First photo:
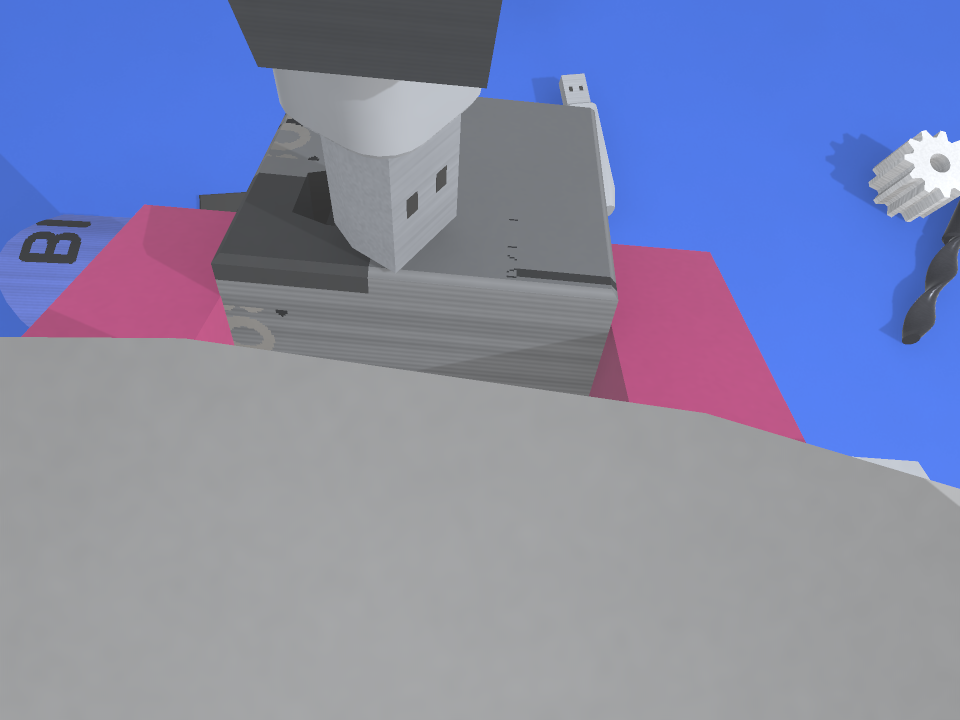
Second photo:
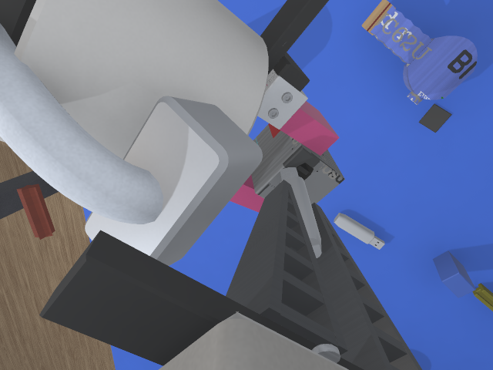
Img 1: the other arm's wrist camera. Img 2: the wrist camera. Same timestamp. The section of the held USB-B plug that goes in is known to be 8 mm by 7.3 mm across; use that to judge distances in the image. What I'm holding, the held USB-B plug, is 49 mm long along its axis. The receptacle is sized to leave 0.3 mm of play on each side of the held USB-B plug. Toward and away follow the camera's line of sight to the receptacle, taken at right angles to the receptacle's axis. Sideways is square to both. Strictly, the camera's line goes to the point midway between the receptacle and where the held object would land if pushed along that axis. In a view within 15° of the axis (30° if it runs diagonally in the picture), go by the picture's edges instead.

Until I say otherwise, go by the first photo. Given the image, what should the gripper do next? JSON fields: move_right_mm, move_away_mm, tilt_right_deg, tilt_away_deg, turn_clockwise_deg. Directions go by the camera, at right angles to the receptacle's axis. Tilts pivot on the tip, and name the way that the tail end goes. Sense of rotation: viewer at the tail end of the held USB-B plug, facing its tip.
{"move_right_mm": -3.7, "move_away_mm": 5.5, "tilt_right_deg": 2, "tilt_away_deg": 8, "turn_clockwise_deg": -31}
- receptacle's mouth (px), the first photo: [345, 196]
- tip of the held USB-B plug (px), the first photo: [391, 225]
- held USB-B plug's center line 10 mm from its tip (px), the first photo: [385, 122]
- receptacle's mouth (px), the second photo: [303, 171]
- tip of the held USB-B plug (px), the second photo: [289, 174]
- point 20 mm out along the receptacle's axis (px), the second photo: [315, 199]
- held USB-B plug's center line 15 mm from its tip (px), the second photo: [293, 192]
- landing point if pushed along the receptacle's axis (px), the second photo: [289, 173]
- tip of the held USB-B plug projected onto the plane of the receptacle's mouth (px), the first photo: [391, 233]

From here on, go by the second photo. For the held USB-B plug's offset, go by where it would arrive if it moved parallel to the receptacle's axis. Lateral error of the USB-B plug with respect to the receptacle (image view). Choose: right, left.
Left

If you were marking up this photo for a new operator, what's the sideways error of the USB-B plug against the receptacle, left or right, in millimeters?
Left, 6 mm

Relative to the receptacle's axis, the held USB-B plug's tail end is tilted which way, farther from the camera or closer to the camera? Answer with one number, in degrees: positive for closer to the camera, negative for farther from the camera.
7

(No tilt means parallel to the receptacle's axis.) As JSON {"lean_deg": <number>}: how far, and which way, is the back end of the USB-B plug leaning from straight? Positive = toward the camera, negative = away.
{"lean_deg": 7}
